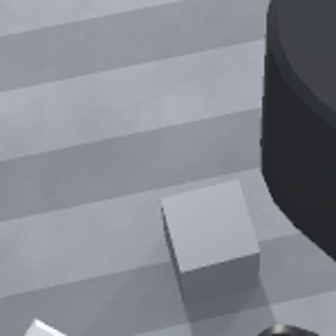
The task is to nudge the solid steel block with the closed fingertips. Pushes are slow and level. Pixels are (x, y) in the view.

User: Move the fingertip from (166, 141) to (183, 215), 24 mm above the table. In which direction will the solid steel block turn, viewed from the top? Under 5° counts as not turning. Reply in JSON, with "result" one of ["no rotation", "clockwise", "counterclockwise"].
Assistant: {"result": "counterclockwise"}

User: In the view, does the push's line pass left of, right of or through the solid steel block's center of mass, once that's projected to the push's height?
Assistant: Left of it

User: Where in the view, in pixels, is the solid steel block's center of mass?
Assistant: (210, 243)
